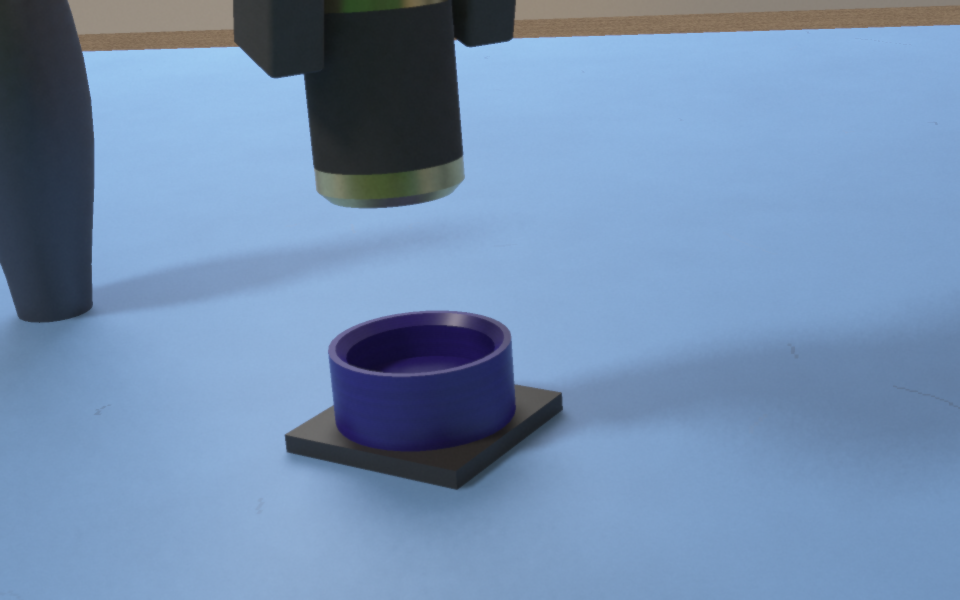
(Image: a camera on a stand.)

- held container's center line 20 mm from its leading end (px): (381, 78)
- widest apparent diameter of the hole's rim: 149 px
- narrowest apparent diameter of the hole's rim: 52 px

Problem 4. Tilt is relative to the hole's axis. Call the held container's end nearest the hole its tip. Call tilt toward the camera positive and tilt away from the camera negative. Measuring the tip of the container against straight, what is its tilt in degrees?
+3°

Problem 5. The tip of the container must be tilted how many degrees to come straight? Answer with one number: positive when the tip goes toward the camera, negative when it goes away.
-3°
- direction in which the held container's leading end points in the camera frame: [0.07, 0.96, 0.27]
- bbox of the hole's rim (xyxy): [345, 316, 493, 369]
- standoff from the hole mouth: 29.1 mm
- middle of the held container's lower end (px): (391, 194)
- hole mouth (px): (419, 341)

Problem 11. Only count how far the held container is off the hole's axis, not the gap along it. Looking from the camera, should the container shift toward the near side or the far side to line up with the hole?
Far side

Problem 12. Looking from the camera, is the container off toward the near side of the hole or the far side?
Near side
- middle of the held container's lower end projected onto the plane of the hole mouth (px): (405, 351)
